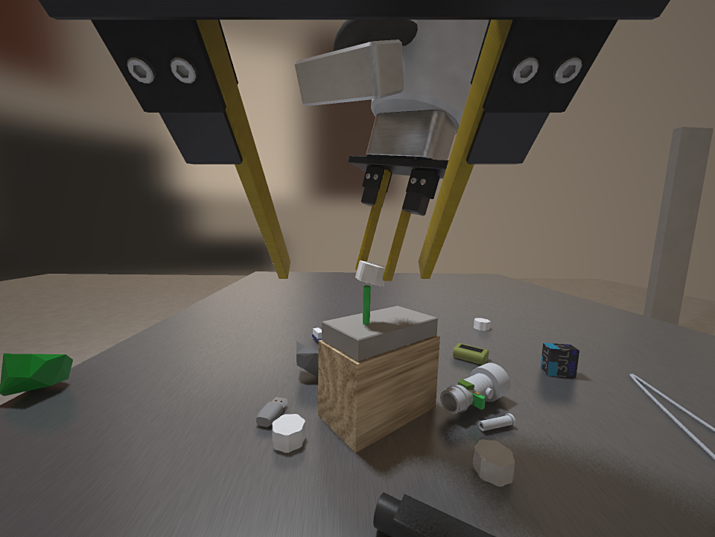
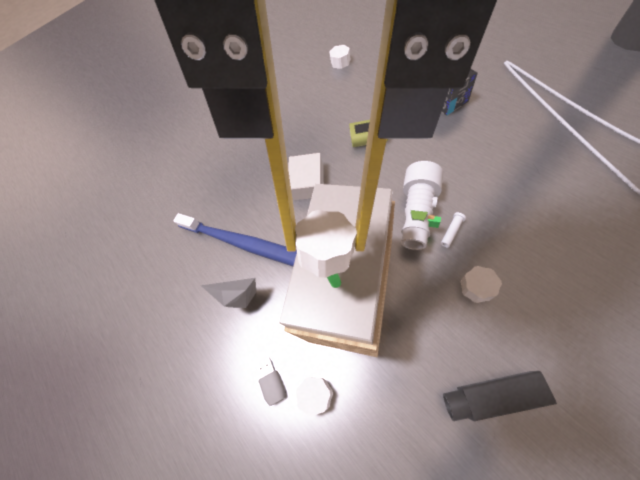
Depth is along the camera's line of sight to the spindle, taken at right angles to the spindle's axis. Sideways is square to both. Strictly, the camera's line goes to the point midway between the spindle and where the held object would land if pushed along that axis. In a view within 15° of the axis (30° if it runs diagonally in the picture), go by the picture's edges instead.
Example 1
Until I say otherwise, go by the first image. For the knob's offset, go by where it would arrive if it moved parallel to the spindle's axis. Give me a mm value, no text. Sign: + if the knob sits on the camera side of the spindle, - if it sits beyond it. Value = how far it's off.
-3

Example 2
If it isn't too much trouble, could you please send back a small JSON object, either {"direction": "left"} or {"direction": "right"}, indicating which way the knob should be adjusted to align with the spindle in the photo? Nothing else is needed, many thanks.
{"direction": "left"}

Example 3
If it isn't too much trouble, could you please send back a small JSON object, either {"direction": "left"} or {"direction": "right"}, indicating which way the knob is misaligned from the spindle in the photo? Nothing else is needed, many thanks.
{"direction": "right"}

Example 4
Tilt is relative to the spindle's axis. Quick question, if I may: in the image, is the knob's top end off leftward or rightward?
It is off 14° rightward.
